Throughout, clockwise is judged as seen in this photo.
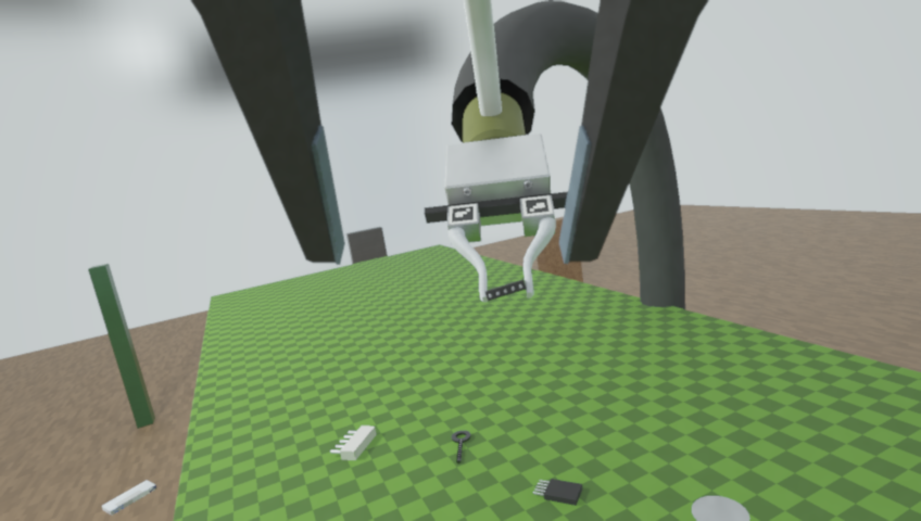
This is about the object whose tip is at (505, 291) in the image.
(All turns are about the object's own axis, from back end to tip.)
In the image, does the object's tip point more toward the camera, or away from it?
toward
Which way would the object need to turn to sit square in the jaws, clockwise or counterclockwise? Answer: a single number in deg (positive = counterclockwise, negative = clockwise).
-12
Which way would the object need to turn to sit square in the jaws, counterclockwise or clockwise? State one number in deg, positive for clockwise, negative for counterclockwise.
12
